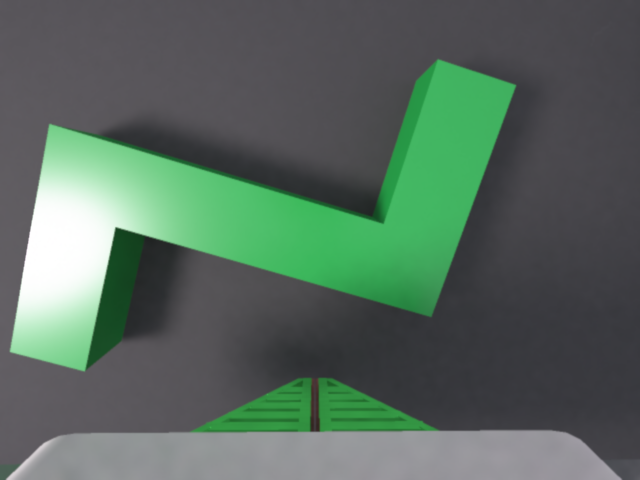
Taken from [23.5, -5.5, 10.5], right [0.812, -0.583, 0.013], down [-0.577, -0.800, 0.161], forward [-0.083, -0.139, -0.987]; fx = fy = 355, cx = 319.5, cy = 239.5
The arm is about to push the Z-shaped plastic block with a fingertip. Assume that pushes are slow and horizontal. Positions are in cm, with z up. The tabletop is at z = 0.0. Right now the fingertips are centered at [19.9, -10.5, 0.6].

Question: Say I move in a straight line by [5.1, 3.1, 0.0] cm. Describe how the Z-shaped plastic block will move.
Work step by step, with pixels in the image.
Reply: The push goes from [315, 386] to [396, 205].
In the image, it goes mostly up.
The center of mass is at [256, 221].
The push's line passes right of the center of mass.
Pushing up, right of the center of mass, turns it counterclockwise.
Answer: It slides, and turns counterclockwise by about 25° (seen from above).

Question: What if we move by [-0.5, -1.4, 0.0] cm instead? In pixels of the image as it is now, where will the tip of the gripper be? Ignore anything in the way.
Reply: [328, 426]
